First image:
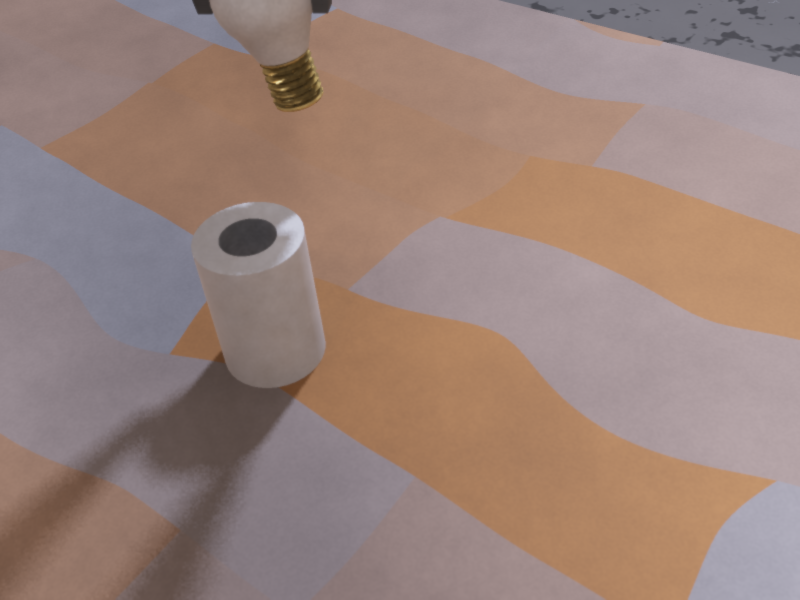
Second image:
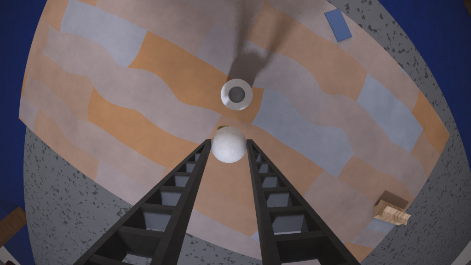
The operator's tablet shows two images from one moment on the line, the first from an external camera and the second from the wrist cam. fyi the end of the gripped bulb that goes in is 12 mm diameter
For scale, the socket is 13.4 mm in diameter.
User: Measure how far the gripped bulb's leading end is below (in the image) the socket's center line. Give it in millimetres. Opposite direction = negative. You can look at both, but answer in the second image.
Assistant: 26
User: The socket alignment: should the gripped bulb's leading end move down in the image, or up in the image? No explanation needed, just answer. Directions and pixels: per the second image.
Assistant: Up
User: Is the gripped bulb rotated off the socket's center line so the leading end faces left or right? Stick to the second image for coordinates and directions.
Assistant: Left
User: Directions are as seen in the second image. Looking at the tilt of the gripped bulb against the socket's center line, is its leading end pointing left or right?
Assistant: Left
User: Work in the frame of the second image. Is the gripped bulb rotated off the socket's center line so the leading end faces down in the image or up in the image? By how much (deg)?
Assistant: 2 degrees up
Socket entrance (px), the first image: [247, 237]
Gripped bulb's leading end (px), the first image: [299, 99]
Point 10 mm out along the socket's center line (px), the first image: [239, 202]
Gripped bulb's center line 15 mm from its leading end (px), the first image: [278, 39]
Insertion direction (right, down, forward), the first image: [0.07, 0.72, 0.69]
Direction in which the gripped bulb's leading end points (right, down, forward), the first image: [0.24, 0.74, 0.63]
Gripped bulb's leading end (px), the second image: [223, 132]
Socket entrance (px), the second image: [236, 94]
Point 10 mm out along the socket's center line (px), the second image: [236, 95]
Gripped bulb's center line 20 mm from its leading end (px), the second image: [227, 141]
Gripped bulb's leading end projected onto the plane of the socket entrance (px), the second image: [225, 126]
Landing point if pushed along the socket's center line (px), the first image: [311, 169]
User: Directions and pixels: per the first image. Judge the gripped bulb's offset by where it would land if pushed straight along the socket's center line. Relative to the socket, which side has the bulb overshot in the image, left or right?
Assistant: Right
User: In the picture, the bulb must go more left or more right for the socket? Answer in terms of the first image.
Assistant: More left
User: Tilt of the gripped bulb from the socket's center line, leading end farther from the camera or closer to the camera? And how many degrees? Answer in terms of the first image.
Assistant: 6 degrees closer
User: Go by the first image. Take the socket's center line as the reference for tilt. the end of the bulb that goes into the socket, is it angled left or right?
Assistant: right
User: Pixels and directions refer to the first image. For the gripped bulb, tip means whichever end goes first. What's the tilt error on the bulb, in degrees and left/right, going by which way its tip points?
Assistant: 9° right
